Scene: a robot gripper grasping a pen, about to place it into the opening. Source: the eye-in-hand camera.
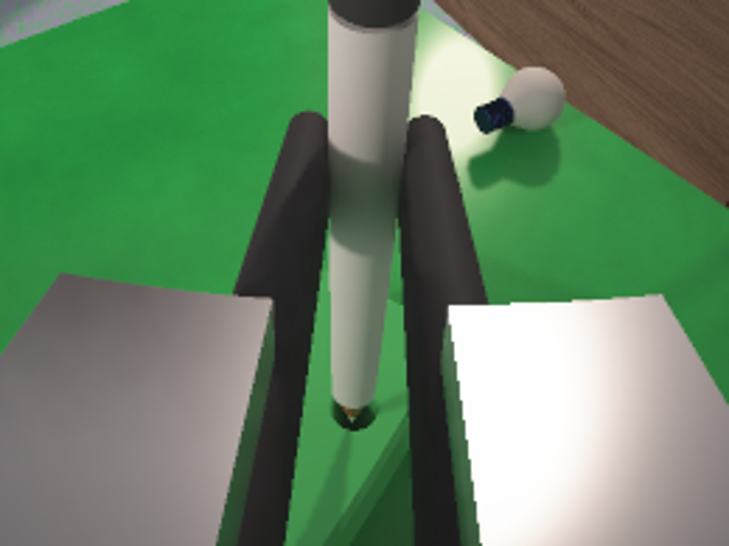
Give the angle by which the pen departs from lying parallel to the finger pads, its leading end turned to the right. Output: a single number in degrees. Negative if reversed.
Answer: -1

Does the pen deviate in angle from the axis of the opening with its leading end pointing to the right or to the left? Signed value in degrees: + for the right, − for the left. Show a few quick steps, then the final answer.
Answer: Leading end at (352, 419)
50 mm back along its center line: (356, 340)
If it were straight, that would be at (354, 334)
The difference has a component of 2.1 px to the right
At about 4.98 px/mm, that's 2.1 / 4.98 = 0.4 mm
Its back end leans asin(0.4 / 50) = 0° that way
=> 0

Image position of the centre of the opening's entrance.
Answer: (354, 409)

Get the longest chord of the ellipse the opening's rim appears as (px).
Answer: 45 px

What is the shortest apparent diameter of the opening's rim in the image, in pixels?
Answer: 39 px

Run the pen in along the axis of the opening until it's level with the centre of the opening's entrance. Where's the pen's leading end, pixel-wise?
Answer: (352, 419)
